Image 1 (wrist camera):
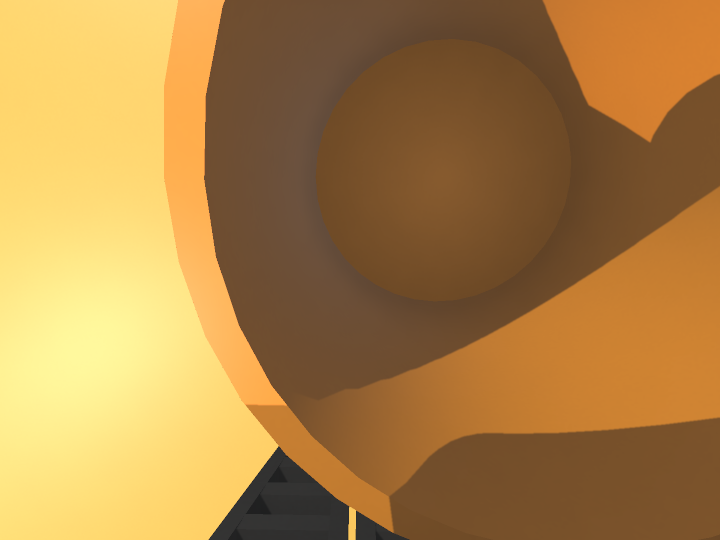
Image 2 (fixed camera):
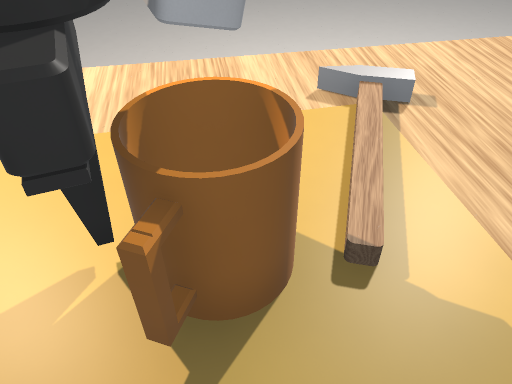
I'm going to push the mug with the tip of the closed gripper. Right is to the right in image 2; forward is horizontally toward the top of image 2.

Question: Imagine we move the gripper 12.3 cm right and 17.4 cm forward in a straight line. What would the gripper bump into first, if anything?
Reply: The mug
